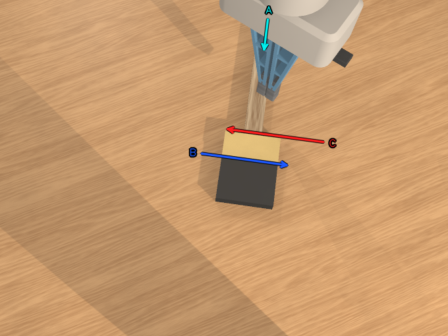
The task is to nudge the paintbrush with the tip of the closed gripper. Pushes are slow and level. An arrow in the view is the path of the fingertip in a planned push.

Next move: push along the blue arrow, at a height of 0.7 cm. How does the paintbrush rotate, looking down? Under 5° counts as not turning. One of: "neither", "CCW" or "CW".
CCW
